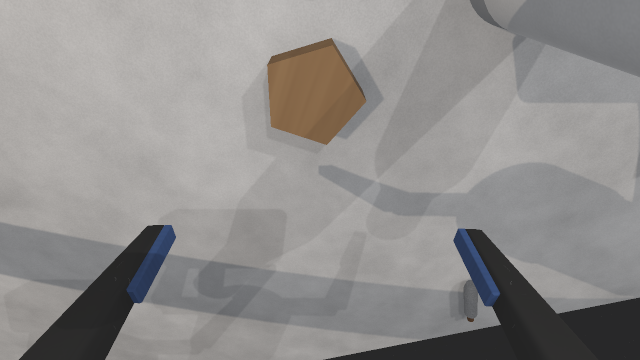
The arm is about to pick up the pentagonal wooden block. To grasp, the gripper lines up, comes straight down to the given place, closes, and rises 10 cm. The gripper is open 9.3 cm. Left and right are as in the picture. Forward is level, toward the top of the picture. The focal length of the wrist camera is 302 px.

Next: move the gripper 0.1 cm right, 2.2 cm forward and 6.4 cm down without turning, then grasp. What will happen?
It's held firmly, and lifts cleanly.

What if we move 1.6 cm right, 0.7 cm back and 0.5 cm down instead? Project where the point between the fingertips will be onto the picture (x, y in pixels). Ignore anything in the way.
[359, 235]

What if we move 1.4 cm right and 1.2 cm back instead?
[356, 255]
